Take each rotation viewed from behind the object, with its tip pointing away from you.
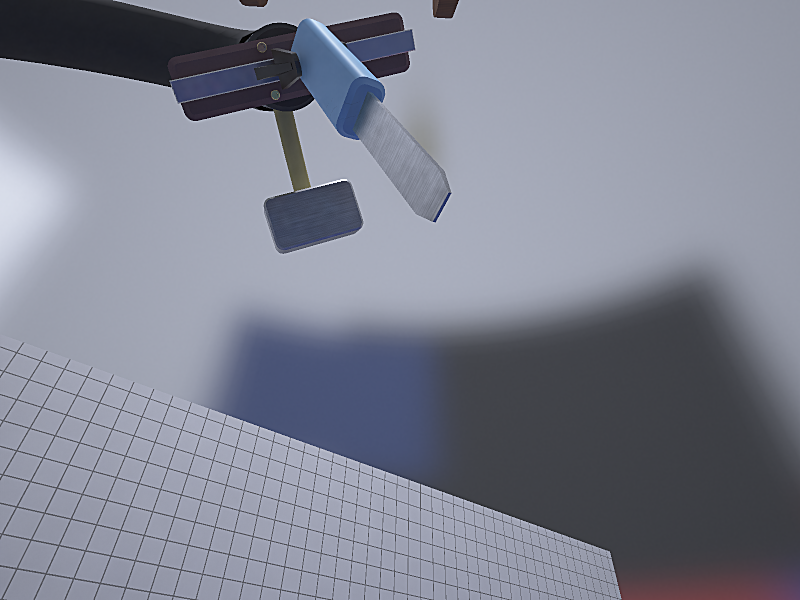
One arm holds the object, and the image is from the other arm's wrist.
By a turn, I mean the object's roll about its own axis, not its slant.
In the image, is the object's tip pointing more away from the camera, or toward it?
Toward

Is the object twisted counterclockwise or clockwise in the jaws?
Counterclockwise

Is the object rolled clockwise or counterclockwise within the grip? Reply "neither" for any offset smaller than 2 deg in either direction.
Counterclockwise
